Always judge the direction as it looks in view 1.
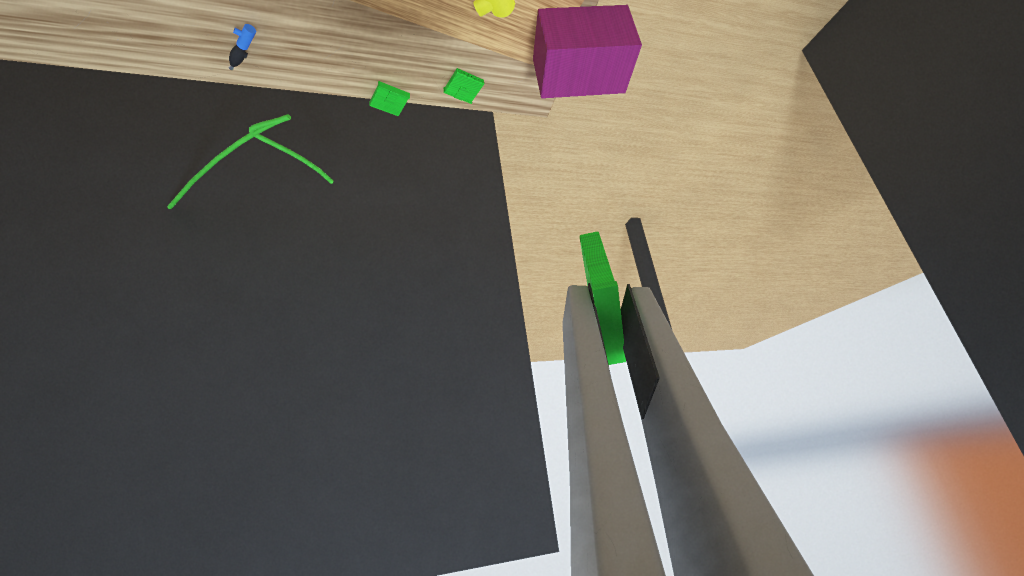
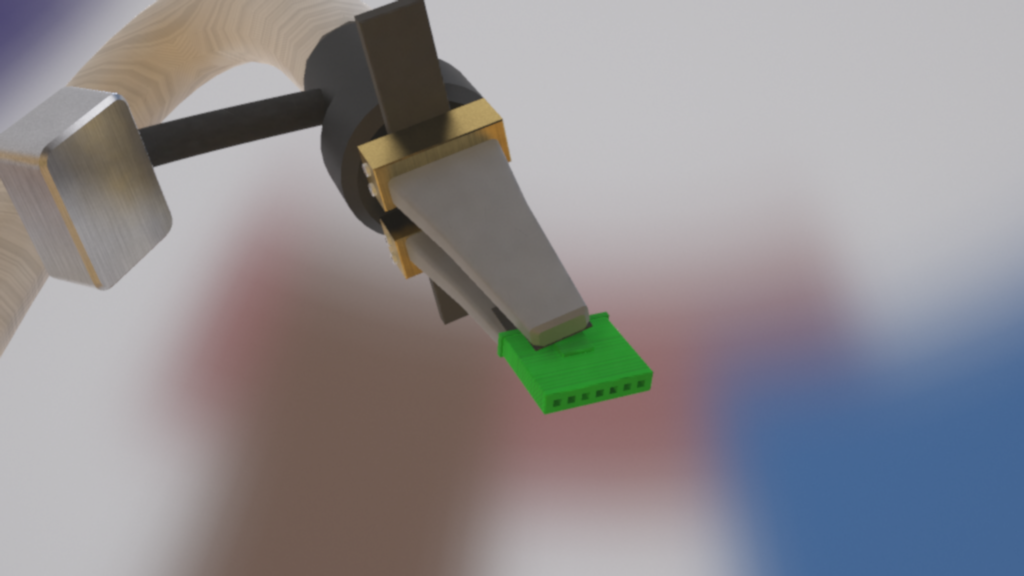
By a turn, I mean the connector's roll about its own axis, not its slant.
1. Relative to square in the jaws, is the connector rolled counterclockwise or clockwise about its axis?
Counterclockwise

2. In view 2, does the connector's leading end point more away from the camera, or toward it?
Toward

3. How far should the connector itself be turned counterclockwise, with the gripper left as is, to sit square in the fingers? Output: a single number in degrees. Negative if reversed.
-15
